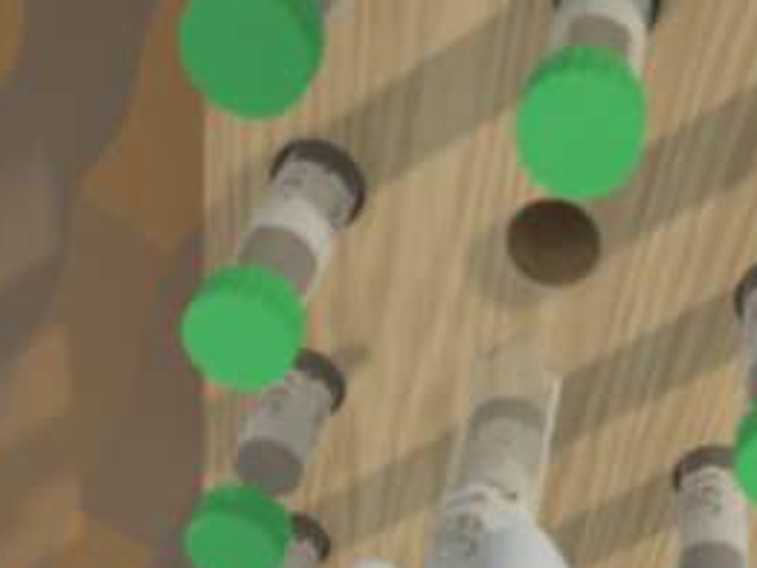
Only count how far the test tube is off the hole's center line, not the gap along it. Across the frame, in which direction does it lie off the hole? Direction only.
left

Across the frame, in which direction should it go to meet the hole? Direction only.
right

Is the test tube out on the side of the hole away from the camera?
Yes

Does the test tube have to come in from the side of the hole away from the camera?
Yes

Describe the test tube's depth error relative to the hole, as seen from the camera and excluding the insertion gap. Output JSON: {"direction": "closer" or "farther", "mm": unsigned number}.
{"direction": "farther", "mm": 0.9}
